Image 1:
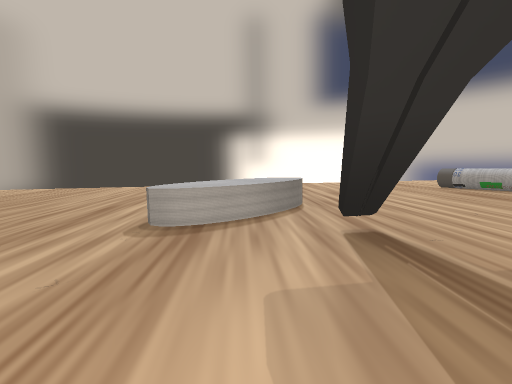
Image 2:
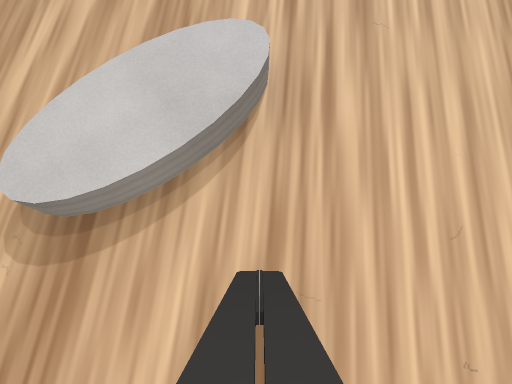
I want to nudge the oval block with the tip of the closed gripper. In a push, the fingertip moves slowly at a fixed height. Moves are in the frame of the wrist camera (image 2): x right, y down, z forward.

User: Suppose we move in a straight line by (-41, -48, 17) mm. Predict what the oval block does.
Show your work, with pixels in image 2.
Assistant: The push goes from (259, 275) to (149, 136).
In image 2, it goes mostly up.
The center of mass is at (151, 113).
The push's line passes left of the center of mass.
Pushing up, left of the center of mass, turns it clockwise.
Answer: It slides, and turns clockwise by about 20° (seen from above).

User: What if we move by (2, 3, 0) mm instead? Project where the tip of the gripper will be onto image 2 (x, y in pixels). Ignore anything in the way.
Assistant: (265, 284)

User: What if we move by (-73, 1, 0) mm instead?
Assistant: (32, 278)
